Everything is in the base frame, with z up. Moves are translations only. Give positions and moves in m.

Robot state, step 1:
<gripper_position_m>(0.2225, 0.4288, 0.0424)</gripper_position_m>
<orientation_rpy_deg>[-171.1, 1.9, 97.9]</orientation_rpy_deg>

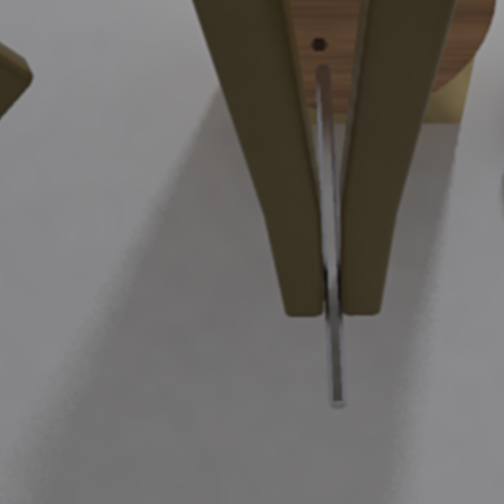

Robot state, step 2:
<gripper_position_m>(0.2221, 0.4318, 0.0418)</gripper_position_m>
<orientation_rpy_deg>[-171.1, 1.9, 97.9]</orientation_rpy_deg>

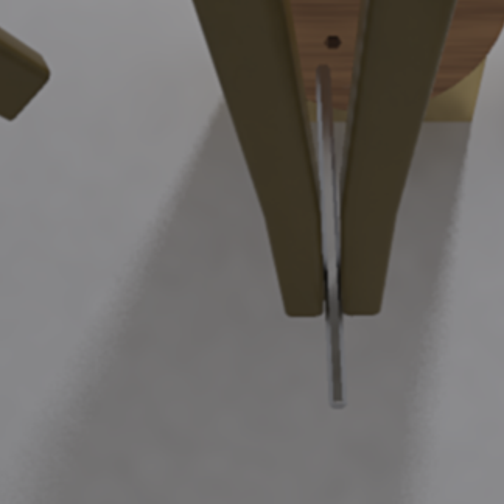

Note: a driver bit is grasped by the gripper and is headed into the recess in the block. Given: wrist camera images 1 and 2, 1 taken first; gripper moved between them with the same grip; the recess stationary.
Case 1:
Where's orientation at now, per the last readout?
[-171.1, 1.9, 97.9]
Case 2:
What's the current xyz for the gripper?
(0.2221, 0.4318, 0.0418)
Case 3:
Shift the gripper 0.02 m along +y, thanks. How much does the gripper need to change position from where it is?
(0.0000, 0.0200, 0.0000)
